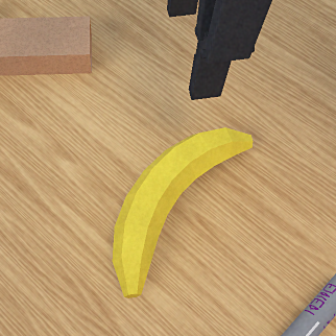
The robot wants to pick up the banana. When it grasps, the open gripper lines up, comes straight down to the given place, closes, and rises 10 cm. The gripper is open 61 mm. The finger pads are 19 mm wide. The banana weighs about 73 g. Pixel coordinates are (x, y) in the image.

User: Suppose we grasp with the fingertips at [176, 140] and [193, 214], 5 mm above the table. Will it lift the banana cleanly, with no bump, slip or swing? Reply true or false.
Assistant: true
